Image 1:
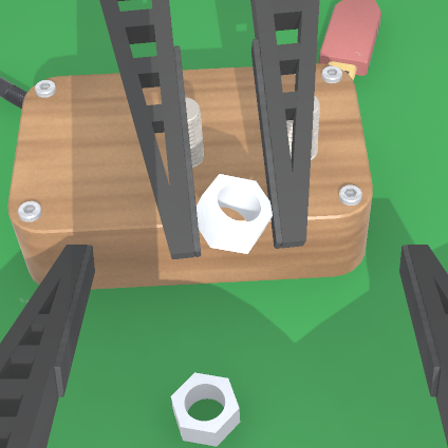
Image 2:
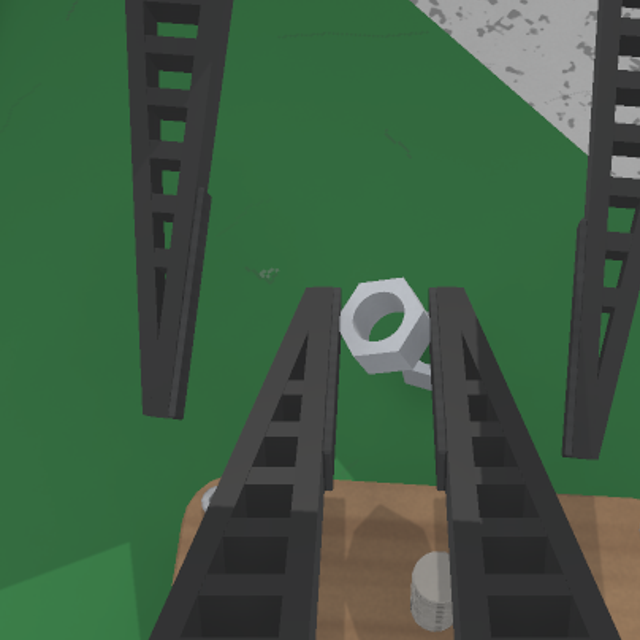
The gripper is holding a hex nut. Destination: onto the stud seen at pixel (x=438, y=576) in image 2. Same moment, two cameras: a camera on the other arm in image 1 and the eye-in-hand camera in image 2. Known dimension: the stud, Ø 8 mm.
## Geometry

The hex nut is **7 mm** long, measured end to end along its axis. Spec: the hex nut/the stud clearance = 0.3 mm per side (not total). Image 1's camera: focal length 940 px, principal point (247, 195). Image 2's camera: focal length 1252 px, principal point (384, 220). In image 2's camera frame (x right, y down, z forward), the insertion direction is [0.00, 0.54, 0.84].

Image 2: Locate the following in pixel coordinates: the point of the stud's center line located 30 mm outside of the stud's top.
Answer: (447, 505)
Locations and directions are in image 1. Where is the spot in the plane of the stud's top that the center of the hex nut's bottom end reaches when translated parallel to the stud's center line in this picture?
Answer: (228, 239)
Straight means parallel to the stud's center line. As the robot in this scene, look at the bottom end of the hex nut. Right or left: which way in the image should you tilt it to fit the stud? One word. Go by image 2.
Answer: left
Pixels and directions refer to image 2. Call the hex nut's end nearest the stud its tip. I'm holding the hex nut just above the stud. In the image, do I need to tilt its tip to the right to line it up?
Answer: No
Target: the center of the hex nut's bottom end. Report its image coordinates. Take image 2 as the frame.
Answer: (394, 336)
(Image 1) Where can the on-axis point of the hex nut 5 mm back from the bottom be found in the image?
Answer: (236, 209)
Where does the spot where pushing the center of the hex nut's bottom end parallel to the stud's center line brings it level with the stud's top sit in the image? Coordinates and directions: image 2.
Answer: (393, 349)
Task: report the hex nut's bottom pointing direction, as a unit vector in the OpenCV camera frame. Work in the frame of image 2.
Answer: [0.36, 0.52, 0.78]
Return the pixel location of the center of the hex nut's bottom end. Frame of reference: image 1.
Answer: (227, 224)
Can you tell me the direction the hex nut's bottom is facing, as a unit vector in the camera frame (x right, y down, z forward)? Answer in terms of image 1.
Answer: [-0.34, 0.61, 0.71]
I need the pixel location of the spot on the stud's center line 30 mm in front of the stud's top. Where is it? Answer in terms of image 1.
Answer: (170, 0)
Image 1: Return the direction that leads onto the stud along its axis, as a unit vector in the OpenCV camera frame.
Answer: [0.02, 0.64, 0.77]
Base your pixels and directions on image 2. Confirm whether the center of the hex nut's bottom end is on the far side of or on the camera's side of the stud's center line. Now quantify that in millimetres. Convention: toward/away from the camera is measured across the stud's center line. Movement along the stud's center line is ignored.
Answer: 36.5 mm to the far side
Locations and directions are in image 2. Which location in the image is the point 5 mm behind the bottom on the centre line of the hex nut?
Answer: (382, 321)
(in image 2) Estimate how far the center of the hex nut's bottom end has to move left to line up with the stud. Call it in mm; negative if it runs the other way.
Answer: -8.8
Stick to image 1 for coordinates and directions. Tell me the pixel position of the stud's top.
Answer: (182, 108)
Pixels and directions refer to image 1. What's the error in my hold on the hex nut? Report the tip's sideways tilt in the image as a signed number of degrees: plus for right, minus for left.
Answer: -21°
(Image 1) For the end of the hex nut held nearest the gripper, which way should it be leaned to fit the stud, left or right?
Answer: left
